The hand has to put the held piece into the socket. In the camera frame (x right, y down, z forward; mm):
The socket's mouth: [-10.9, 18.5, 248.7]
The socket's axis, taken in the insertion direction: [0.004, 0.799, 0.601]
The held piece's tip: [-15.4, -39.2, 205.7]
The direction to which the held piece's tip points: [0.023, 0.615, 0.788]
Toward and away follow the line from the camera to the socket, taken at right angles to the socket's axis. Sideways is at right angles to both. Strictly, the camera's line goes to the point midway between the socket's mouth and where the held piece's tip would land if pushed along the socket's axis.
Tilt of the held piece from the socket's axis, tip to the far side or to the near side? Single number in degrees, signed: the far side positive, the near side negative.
+15

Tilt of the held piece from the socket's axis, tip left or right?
Right

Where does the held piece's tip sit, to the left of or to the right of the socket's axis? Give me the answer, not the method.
Left
